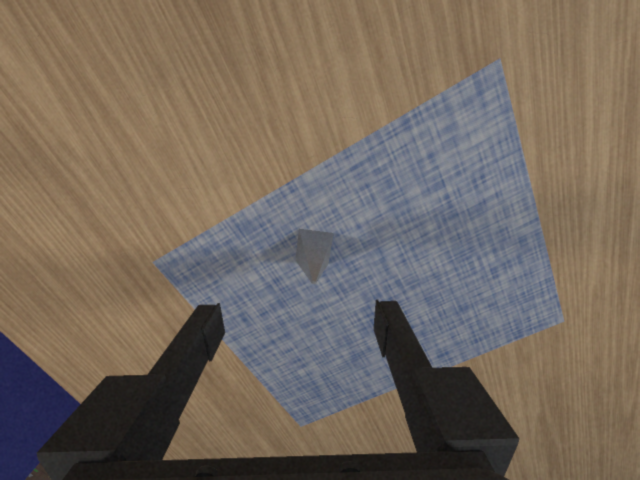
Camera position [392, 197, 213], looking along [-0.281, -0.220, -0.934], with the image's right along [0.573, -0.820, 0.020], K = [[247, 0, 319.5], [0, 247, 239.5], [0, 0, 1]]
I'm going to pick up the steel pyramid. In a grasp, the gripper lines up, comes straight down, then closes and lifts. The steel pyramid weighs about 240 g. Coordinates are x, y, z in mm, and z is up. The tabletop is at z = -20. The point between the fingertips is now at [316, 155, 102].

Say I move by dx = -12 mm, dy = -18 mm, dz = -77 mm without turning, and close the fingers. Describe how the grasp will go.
It's held firmly, and lifts cleanly.

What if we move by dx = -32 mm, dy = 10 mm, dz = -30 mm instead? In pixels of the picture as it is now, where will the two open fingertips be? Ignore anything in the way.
[202, 314] and [323, 311]

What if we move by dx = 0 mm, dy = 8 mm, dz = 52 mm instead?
[149, 407] and [391, 401]

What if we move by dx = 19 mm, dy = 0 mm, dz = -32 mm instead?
[254, 264] and [382, 262]

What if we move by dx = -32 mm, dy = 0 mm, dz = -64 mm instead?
[231, 293] and [332, 291]
